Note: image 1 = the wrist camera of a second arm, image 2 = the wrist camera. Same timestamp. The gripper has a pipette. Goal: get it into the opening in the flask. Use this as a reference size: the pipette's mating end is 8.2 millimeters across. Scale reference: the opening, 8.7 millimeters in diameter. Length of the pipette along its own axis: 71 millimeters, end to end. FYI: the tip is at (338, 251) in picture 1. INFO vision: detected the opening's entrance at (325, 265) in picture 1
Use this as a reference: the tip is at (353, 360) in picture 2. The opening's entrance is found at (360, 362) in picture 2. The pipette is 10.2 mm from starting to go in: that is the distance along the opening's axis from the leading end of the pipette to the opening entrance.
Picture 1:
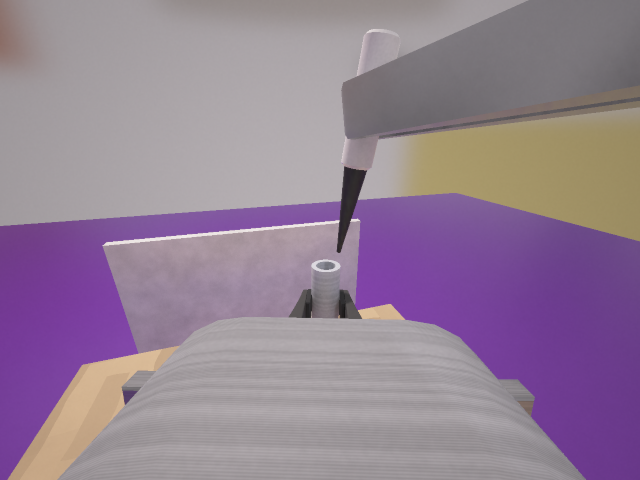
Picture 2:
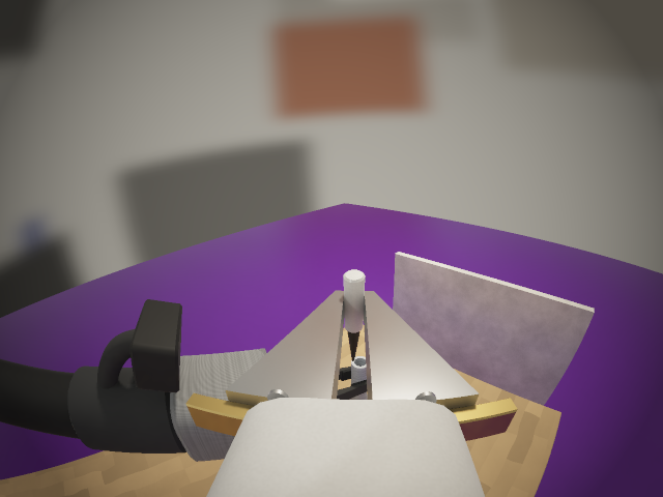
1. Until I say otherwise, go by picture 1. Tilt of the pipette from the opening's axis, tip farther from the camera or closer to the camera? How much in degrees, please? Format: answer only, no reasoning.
Farther, 5°
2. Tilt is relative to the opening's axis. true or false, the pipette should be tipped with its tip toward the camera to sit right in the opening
true
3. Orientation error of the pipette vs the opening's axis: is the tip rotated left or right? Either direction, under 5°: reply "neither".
Left
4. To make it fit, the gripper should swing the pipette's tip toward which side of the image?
Right
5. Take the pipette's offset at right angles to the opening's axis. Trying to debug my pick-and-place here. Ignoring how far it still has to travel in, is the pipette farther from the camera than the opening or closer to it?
Closer
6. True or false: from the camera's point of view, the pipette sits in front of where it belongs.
True
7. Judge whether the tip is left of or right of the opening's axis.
Right
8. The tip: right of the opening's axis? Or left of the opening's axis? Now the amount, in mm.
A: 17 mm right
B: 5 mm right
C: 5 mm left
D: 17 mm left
B
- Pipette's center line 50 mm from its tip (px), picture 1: (366, 115)
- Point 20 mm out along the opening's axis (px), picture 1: (326, 222)
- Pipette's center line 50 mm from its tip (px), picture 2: (354, 306)
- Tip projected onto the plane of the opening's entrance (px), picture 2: (352, 370)
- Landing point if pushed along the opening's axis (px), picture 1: (337, 274)
